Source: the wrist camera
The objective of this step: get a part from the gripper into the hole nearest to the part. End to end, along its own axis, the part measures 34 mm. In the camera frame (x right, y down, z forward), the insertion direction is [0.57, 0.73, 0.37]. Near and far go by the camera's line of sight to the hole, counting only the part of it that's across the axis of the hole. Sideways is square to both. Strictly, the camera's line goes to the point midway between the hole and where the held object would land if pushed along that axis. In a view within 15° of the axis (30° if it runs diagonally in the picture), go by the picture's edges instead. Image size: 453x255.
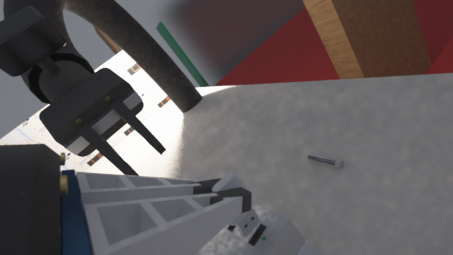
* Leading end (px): (250, 227)
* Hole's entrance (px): (257, 234)
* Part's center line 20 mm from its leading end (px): (235, 201)
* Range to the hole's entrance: 14.1 cm
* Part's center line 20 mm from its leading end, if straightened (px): (229, 205)
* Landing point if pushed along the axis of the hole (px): (257, 234)
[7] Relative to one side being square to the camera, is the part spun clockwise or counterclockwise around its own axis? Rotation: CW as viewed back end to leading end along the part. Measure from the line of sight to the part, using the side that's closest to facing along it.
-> Counterclockwise
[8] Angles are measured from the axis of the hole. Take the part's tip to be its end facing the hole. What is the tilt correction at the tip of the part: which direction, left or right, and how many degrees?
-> Right, 9°
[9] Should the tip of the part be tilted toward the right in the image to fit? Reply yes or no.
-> yes
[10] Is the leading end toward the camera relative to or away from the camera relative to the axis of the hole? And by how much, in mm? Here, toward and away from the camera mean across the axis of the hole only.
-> 0.0 mm
